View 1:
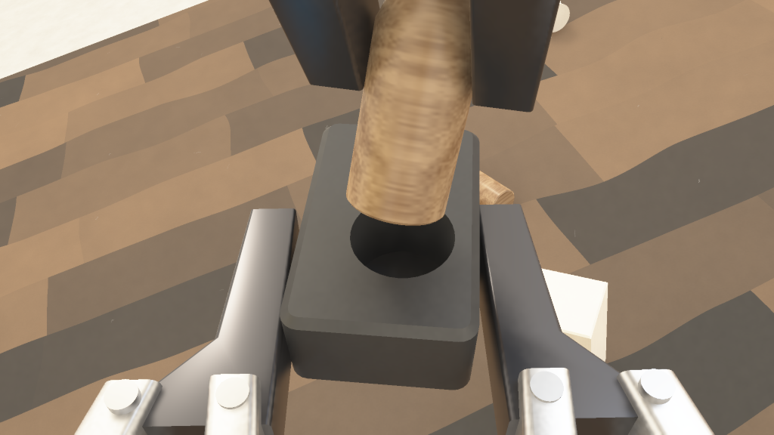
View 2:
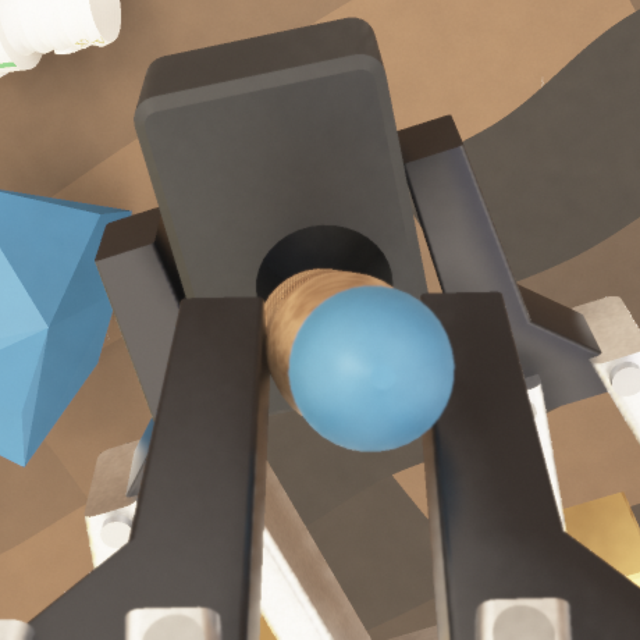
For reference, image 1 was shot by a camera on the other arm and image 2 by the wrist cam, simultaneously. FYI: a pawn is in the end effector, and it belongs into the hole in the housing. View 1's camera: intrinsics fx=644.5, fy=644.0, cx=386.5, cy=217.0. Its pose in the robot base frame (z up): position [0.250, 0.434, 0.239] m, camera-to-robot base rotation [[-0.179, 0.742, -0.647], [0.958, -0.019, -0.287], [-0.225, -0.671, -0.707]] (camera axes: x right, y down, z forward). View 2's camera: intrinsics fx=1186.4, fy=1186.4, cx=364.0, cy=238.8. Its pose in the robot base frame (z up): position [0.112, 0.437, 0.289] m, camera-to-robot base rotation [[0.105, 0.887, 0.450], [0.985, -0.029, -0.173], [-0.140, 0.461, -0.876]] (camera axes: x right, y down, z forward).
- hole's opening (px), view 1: (402,235)
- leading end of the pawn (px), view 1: (395,204)
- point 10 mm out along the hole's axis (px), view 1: (402,193)
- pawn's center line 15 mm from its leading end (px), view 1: (414,109)
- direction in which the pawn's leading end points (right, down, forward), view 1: [-0.18, 0.90, 0.40]
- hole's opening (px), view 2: (324,286)
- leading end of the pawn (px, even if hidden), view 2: (321,332)
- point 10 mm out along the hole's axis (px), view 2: (328,327)
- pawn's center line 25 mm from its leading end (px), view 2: (345,349)
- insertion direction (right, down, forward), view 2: [-0.07, -0.44, 0.89]
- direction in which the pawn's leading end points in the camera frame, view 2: [-0.13, 0.01, 0.99]
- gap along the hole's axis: 9 mm
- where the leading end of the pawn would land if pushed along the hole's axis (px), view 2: (318,296)
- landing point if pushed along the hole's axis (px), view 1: (395,241)
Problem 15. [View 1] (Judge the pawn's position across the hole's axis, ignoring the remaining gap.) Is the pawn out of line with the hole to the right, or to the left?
left
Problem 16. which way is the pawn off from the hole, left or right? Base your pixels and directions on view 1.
left
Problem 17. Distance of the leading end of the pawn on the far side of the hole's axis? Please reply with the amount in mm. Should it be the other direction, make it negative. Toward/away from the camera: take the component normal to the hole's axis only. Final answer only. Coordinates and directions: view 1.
-1
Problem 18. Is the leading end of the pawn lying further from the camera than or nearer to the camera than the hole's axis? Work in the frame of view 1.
nearer
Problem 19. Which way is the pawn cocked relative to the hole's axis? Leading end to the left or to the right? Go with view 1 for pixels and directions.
left
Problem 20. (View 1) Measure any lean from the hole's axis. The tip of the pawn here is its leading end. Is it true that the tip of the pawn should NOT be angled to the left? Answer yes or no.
yes
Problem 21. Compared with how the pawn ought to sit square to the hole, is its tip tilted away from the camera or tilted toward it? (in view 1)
Toward it
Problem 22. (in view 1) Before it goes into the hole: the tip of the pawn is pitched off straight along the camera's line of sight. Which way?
Toward the lens
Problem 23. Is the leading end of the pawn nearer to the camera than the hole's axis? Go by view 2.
no
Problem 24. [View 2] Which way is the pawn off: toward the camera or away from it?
Away from the camera, 1 mm.
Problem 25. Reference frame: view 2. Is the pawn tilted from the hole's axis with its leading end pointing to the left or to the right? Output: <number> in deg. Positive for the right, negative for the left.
-5
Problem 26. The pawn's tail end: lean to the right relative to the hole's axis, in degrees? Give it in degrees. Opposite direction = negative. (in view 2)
5
